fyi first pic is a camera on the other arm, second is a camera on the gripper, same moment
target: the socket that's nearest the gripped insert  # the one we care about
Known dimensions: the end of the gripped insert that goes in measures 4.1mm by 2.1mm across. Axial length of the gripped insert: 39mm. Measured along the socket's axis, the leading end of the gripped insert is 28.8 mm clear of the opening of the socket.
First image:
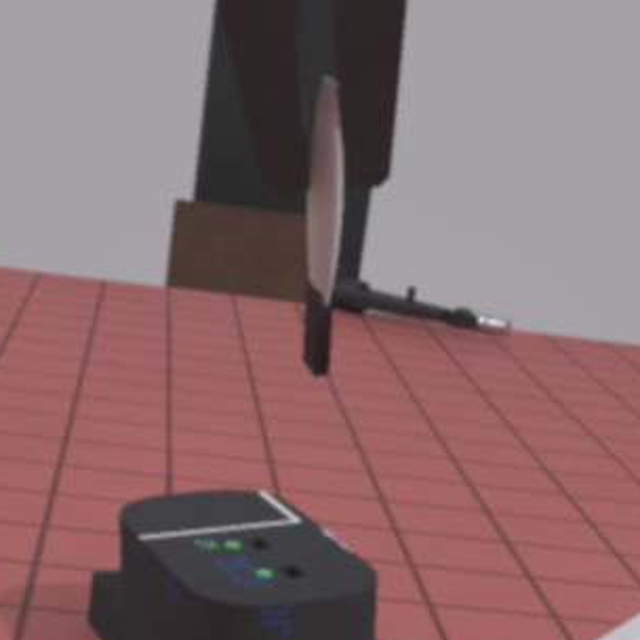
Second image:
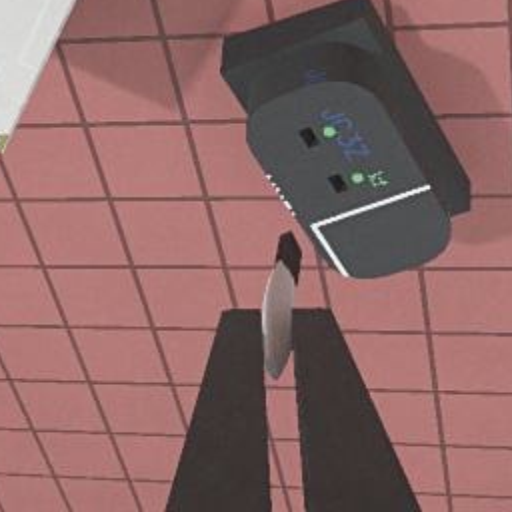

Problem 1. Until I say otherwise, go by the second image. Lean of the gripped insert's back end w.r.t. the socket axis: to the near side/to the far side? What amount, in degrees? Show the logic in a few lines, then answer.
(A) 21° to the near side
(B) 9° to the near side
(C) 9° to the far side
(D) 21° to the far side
If it were straight, the gripped insert would be seen about 45° from end-on
It's seen about 24° from end-on
Its back end leans 45 - 24 = 21° to the near side, so its tip points to the far side
Answer: A
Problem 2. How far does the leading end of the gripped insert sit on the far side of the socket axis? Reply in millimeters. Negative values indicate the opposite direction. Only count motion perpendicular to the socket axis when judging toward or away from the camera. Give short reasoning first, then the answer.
The second image: tip at [291, 242], socket at [309, 137]
The first image: tip at [315, 368], socket at [292, 572]
Let g be the gap along the axis, d the offset away from the second image's camera, and s the offset to the right in the second image
s ≈ -2.6 mm
In the second image it looks 16.9 mm out along the axis: 0.64 g + 0.77 d + 0.01 s = 16.9
In the first image it looks 26.3 mm out along the axis: 0.94 g + 0.34 d + 0.03 s = 26.3
Solving: g = 28.8 mm, d = -1.9 mm
Answer: -1.9
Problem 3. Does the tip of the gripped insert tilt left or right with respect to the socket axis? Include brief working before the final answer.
Tip at [291, 242]
30 mm back along its center line: [276, 334]
If it were straight, that would be at [286, 398]
The difference has a component of 10.7 px left
At about 7.29 px/mm, that's 10.7 / 7.29 = 1.5 mm
Its back end leans asin(1.5 / 30) = 3° that way, so its tip points right
Answer: Right
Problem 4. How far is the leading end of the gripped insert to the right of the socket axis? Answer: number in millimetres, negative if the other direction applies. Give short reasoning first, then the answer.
Tip at [291, 242], socket at [309, 137]
Gap along the axis ≈ 28.8 mm
Pushed straight in, it lands at [294, 128]
Its miss has a component of 14.5 px left
Scale that way ≈ 5.51 px/mm
Offset = 14.5 / 5.51 = 2.6 mm
Answer: -2.6
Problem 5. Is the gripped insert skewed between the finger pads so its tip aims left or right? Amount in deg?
Right, 7°
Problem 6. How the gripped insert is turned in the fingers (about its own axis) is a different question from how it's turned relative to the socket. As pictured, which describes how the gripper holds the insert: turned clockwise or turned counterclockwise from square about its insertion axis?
It's held turned counterclockwise from square.
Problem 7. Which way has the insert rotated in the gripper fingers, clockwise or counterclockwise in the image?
Counterclockwise
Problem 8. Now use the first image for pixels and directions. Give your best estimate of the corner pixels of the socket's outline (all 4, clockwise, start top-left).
[277, 567], [294, 565], [306, 576], [289, 578]
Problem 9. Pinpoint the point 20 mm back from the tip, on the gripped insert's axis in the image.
[323, 230]
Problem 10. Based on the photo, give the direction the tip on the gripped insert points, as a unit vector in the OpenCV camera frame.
[-0.04, 0.75, 0.65]
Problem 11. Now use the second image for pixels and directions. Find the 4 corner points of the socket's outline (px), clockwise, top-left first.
[297, 131], [309, 126], [320, 144], [308, 148]
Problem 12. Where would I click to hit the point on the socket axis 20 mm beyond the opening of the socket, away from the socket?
[308, 214]
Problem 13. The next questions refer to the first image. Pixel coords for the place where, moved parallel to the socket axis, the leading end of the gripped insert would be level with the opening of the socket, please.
[310, 578]
